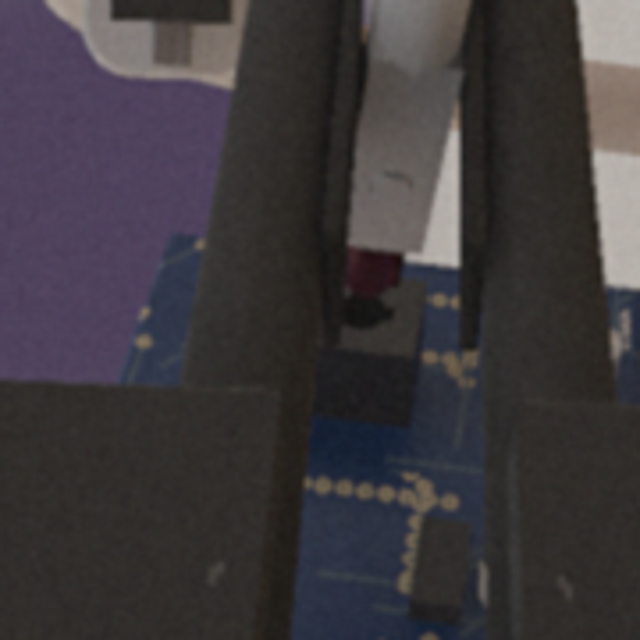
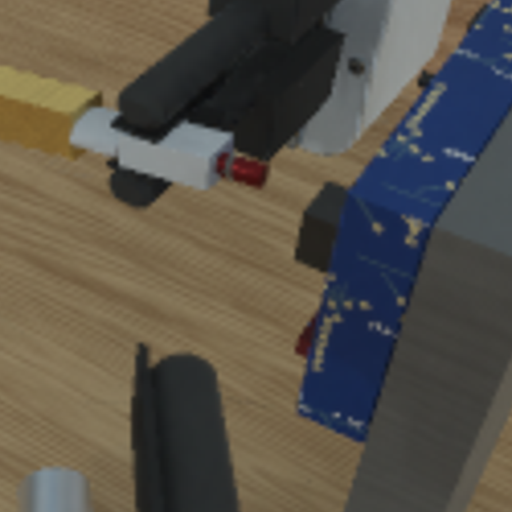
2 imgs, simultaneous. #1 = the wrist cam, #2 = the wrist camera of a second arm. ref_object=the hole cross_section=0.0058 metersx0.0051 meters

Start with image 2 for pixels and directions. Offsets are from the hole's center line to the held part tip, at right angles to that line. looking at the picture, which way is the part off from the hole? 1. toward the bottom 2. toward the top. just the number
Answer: 2
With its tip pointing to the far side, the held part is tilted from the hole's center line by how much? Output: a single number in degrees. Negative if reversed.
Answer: -5
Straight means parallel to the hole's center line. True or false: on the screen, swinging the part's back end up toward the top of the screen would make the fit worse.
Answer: False
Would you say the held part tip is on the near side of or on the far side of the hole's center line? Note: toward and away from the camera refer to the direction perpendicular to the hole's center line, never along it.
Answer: Far side
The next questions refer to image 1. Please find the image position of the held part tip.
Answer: (367, 280)
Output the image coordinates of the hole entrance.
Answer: (362, 311)
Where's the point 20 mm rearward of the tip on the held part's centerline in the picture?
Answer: (400, 115)
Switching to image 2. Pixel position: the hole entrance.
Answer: (310, 220)
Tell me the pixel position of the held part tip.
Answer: (264, 175)
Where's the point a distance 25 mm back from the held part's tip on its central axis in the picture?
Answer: (153, 144)
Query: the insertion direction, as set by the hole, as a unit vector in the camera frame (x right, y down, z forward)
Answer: [0.82, 0.41, -0.38]
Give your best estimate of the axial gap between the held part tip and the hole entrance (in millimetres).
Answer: 13.9 mm
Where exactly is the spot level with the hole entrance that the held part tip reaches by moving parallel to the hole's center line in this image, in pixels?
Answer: (329, 200)
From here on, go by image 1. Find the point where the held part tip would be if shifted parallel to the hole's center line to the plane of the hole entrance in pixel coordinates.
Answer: (365, 382)
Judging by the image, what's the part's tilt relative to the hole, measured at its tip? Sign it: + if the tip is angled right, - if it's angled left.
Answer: -7°
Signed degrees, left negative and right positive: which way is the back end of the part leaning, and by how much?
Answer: +7°
